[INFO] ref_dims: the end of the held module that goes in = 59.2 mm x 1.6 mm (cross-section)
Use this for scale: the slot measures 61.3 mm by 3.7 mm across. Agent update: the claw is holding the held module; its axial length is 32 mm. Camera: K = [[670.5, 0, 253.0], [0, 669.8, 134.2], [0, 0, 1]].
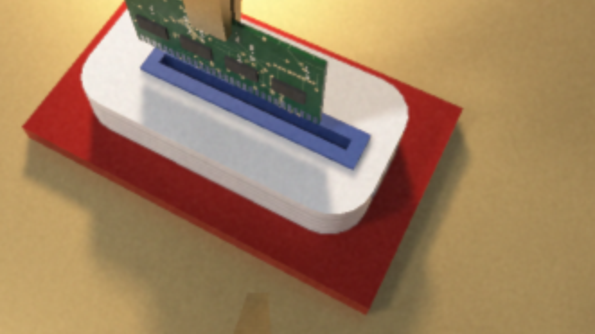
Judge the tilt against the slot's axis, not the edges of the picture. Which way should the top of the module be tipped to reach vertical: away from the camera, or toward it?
away
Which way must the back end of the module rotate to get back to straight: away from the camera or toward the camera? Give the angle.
Away from the camera, 4°
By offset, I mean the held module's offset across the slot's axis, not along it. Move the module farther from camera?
No
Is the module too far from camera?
Yes
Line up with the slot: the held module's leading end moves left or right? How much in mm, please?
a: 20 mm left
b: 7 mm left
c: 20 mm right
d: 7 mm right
d
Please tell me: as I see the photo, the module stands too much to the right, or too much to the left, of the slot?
Too much to the left
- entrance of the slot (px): (251, 99)
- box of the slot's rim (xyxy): [158, 53, 352, 150]
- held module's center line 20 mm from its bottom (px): (220, 40)
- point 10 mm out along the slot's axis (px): (251, 80)
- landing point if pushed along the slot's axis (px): (227, 87)
